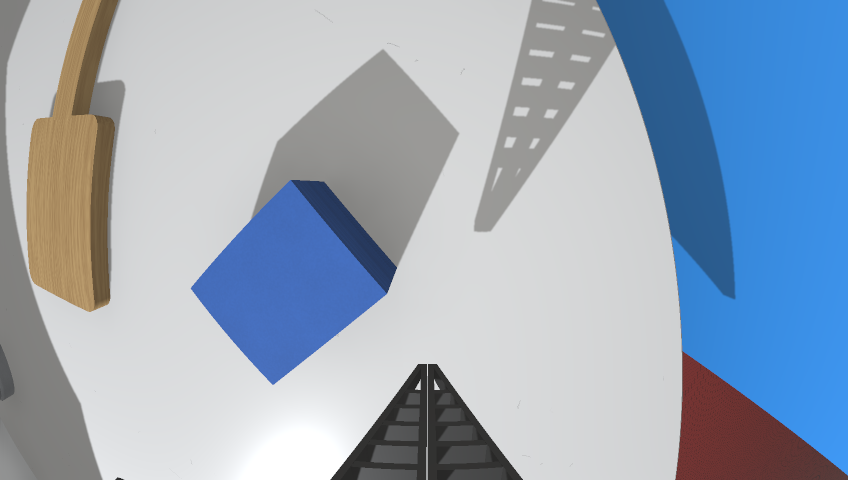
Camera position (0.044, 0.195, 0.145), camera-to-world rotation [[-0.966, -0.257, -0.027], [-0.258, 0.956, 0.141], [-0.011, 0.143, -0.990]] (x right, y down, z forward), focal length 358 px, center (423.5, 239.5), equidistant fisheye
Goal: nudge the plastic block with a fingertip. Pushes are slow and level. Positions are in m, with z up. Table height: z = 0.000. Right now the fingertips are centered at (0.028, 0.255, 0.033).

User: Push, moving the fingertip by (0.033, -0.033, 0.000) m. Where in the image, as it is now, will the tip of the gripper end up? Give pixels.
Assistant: (354, 255)

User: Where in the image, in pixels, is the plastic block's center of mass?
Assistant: (296, 278)

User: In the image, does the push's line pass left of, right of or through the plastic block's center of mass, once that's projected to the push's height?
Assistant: Right of it

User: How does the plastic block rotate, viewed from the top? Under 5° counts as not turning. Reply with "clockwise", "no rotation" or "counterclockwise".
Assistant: counterclockwise

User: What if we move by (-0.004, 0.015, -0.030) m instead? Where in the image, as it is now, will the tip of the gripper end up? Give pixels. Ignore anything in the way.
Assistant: (427, 366)

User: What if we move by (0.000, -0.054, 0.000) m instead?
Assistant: (471, 220)

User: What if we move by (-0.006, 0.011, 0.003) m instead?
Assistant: (436, 402)

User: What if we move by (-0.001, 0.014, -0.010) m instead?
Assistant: (421, 387)
